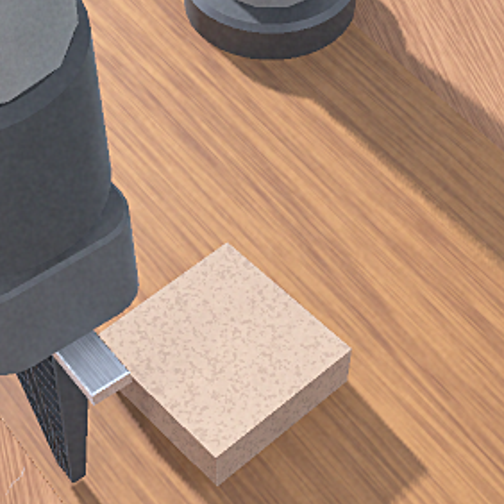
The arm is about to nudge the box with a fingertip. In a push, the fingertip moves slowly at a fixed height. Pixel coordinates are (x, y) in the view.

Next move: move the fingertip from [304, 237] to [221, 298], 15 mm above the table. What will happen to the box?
It slides, and turns counterclockwise by about 10° (seen from above).
